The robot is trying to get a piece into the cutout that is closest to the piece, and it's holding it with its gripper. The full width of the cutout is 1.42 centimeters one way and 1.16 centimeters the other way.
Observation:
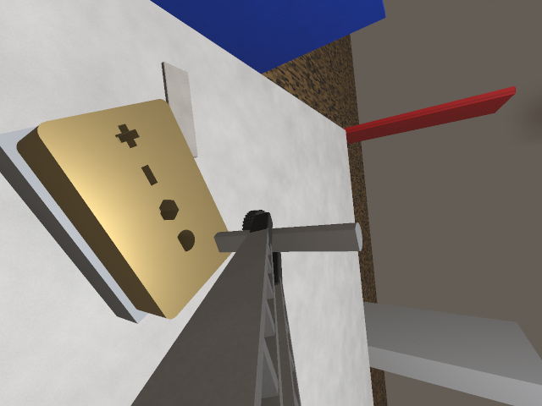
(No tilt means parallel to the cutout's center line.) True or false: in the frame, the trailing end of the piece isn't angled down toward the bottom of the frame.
True
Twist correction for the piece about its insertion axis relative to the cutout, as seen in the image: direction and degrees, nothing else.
counterclockwise 9.1°
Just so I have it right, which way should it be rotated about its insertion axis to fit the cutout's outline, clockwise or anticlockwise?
Anticlockwise
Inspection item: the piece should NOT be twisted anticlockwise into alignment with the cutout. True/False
False
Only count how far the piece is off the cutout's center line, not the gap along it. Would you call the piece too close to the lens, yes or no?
No
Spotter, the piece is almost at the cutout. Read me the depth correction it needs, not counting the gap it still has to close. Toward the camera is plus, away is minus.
+5.7 mm
